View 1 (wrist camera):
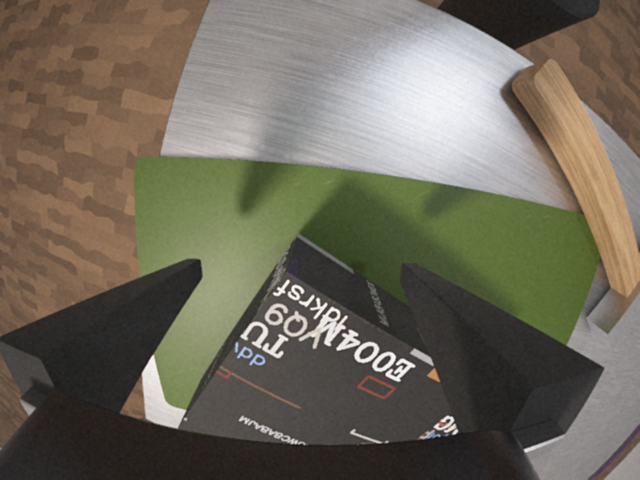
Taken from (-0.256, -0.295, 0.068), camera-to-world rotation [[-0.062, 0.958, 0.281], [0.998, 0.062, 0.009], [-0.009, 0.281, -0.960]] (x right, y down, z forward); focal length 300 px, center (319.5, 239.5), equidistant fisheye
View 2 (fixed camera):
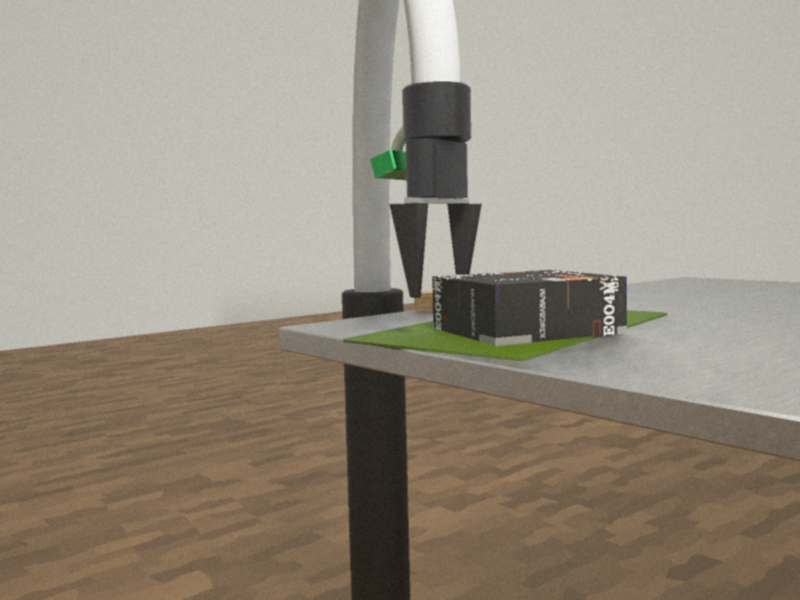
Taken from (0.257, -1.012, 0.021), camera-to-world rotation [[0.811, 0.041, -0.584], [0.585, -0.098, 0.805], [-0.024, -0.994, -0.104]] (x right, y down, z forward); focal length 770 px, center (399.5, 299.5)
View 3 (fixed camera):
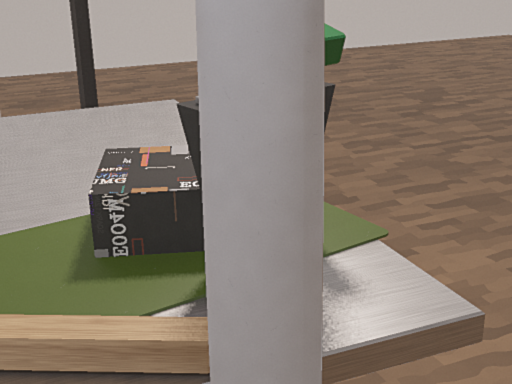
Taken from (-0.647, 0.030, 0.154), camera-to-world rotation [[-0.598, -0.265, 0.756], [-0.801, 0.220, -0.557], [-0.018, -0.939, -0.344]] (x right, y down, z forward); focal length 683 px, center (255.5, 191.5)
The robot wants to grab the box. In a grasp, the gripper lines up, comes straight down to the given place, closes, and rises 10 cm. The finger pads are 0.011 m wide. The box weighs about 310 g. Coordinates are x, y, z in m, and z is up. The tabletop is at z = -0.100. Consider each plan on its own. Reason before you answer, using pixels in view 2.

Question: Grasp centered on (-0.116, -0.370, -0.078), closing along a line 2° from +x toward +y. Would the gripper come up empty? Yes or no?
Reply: Open fingertips: (435, 317) and (523, 322)
Their height above the table: 0.022 m
Way in: clear.
The fingers overlap it by 0.036 m from their tips.
They meet a corner or a slope.
That's too steep for friction to hold.
Answer: Yes

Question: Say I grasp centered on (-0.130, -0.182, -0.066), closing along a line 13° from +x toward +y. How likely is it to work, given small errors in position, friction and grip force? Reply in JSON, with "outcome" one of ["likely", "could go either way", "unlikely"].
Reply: Open fingertips: (508, 289) and (590, 290)
Their height above the table: 0.034 m
Way in: clear.
The fingers overlap it by 0.024 m from their tips.
They meet a corner or a slope.
That's too steep for friction to hold.
Answer: {"outcome": "unlikely"}
